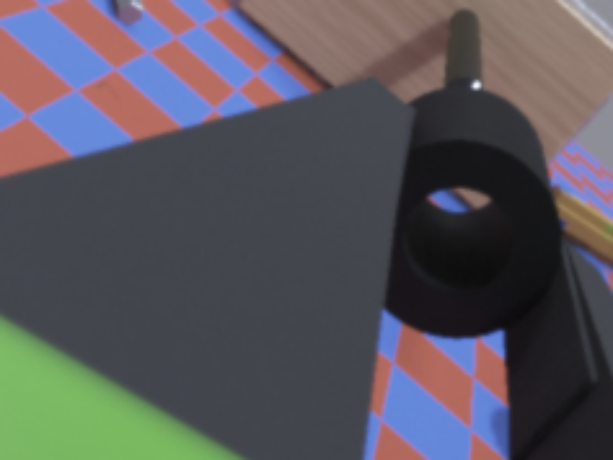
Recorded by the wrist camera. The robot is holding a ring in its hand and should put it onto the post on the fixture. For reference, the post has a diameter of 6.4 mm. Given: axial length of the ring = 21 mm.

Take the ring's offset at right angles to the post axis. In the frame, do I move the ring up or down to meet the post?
down
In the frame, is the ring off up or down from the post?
up
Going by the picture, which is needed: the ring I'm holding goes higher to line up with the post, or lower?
lower
